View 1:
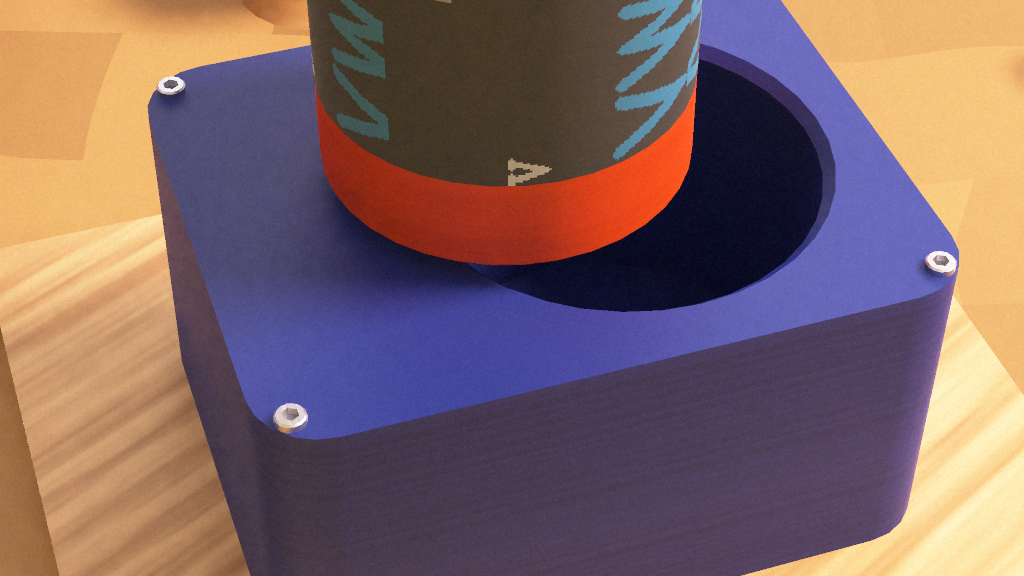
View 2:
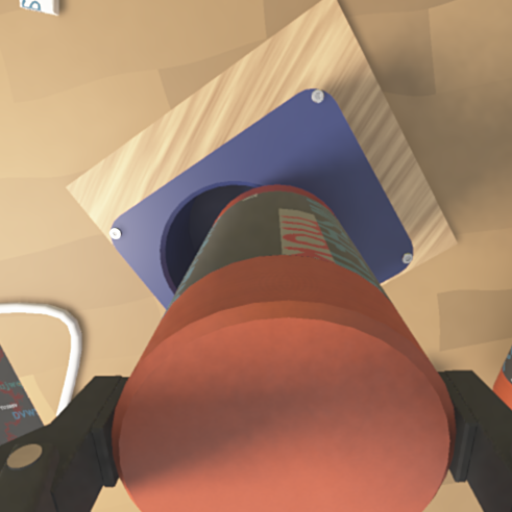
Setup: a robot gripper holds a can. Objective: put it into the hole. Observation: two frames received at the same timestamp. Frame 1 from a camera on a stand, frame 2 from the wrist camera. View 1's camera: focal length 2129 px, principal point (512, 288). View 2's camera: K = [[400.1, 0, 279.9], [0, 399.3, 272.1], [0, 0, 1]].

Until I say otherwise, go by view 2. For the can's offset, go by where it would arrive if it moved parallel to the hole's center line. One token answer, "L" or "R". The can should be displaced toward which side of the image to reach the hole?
L
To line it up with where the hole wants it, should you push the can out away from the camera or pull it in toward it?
Push out
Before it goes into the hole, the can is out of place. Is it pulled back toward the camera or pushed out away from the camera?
Pulled back
